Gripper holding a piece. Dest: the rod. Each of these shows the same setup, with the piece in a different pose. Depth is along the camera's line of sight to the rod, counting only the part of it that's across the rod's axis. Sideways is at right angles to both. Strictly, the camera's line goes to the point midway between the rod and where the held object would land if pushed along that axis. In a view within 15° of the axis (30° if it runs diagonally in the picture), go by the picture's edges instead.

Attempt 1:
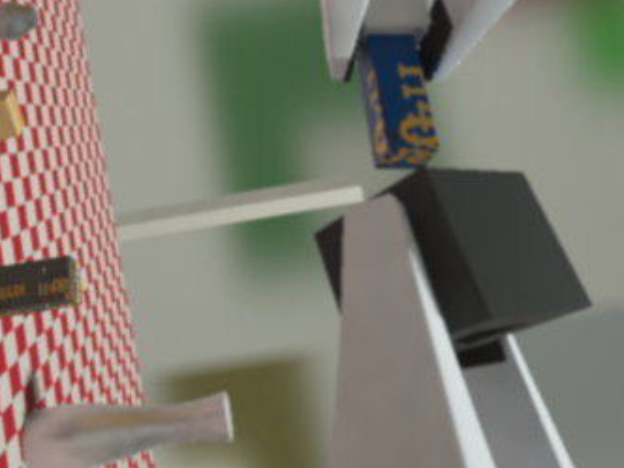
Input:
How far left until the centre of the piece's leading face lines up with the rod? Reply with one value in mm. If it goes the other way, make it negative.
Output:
+0.3
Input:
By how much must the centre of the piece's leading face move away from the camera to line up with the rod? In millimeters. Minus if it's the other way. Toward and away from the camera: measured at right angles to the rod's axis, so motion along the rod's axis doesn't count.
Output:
+2.7
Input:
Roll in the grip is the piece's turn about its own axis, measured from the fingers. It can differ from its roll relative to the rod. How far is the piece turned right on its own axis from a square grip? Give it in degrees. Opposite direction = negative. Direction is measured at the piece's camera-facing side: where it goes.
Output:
-24
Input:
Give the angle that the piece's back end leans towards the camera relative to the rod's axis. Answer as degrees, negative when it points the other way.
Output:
-4
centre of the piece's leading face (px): [416, 203]
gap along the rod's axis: 9.1 mm

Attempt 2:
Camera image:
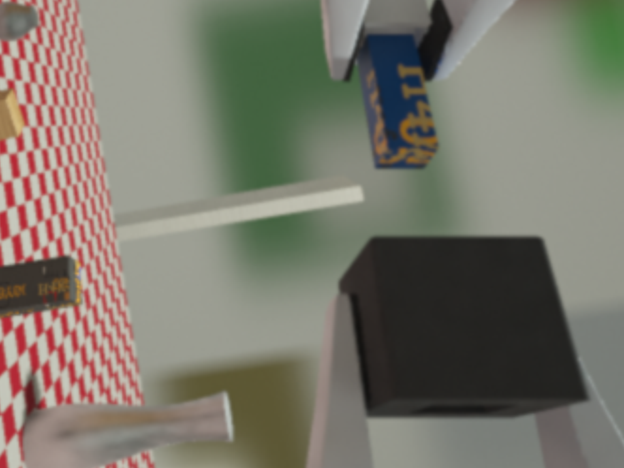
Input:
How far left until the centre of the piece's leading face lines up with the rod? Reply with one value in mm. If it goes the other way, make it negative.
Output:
+0.8
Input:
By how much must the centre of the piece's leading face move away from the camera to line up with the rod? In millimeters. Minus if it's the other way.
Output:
-0.3
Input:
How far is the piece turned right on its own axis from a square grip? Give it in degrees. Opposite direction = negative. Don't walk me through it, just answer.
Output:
0
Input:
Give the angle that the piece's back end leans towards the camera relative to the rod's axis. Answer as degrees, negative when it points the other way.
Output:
0
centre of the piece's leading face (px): [431, 261]
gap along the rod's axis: 17.7 mm
